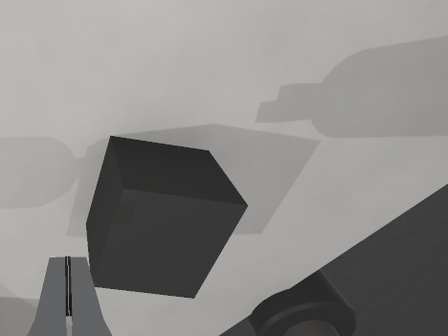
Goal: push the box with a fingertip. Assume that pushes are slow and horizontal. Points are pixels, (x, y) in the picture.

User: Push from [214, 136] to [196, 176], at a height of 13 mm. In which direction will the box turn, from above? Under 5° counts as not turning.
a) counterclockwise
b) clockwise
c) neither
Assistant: b
